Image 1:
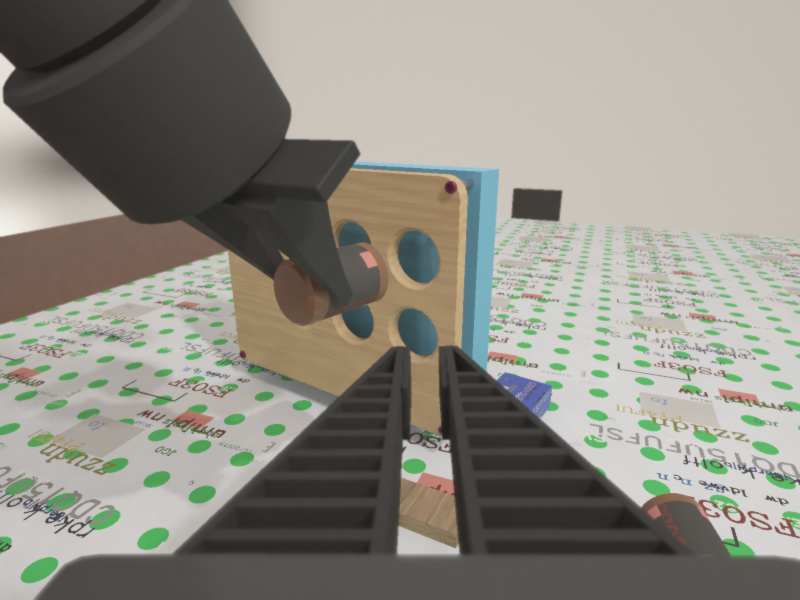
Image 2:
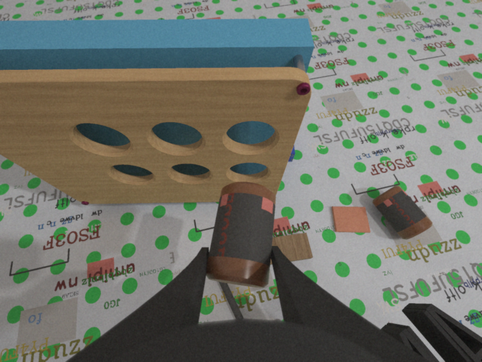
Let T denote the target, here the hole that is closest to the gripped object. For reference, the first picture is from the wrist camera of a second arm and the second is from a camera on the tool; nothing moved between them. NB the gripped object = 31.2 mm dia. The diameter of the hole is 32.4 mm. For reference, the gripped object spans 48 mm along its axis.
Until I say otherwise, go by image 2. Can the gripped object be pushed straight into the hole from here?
Not yet. Swing the gripped object's tail end 9 degrees right, pivoting on its leading end. Move the gripped object 2.5 mm right and 0.9 mm farther from the camera. Then guide it straight in.
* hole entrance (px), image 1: (413, 259)
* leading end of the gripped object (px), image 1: (369, 272)
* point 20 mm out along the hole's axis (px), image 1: (392, 266)
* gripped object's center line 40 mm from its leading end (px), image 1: (305, 289)
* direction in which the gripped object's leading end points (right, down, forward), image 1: [0.69, -0.24, 0.68]
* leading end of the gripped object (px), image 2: (248, 192)
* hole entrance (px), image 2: (250, 139)
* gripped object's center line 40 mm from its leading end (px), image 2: (238, 265)
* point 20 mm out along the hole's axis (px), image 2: (252, 167)
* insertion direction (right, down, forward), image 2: [-0.02, -0.90, 0.43]
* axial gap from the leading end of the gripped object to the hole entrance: 36.6 mm
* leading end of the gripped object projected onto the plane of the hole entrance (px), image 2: (246, 139)
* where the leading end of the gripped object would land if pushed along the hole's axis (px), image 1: (409, 257)
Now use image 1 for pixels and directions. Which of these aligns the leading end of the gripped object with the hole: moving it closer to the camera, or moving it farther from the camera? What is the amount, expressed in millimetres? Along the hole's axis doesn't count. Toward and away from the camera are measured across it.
closer, 2.0 mm
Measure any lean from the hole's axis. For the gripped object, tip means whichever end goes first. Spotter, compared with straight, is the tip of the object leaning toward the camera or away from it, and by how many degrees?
Toward the camera, 9°
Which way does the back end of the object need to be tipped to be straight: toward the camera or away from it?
The back end needs to be tipped toward the camera.
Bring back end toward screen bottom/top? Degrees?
Toward screen bottom, 4°
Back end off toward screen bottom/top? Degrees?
Toward screen top, 4°
